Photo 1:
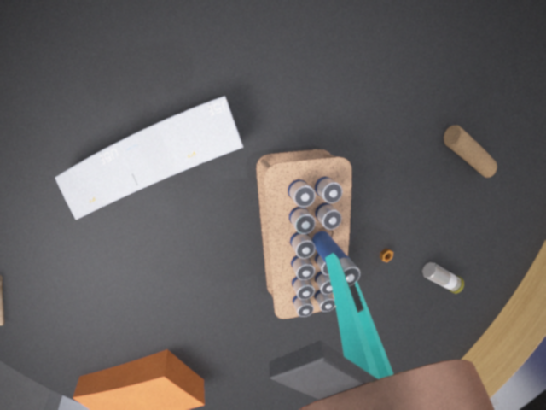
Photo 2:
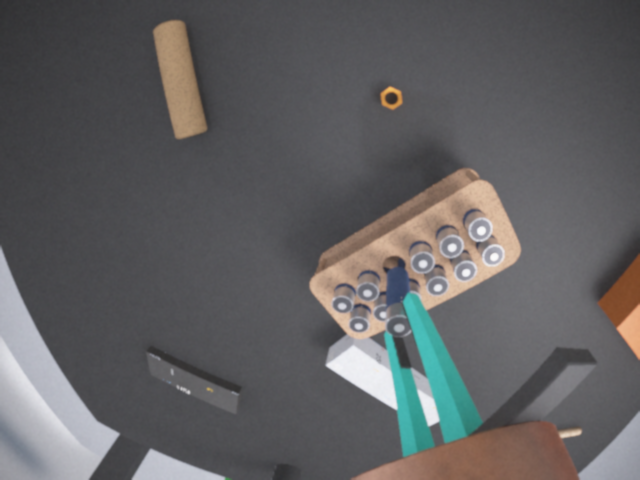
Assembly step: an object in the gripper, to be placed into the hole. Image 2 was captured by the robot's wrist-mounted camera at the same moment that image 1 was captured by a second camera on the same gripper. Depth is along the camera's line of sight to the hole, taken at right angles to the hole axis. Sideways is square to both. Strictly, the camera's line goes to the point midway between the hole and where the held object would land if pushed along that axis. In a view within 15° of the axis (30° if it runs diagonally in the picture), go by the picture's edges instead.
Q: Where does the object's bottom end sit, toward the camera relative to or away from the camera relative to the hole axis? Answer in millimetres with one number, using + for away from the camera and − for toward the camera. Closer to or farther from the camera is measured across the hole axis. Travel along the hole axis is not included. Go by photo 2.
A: 4.5

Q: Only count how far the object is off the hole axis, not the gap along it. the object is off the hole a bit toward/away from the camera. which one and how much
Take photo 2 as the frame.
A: away, 4.5 mm

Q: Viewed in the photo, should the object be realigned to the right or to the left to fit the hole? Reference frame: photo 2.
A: Left

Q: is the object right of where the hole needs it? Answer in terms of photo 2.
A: yes
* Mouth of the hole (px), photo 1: (324, 235)
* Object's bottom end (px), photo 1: (320, 239)
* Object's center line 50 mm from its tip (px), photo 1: (349, 277)
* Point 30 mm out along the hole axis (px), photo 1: (340, 255)
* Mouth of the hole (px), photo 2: (394, 266)
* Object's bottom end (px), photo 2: (397, 276)
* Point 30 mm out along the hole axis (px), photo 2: (394, 292)
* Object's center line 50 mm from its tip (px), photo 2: (399, 326)
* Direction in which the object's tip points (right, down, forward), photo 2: [0.19, -0.41, 0.89]
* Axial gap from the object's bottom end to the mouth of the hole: 5.3 mm
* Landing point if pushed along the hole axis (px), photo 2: (397, 272)
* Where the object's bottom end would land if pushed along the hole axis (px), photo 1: (318, 236)
